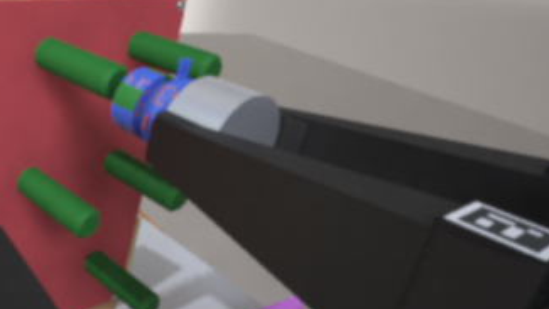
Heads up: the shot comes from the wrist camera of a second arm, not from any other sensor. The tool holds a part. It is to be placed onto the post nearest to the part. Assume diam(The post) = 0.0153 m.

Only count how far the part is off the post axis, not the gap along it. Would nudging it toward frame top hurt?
No
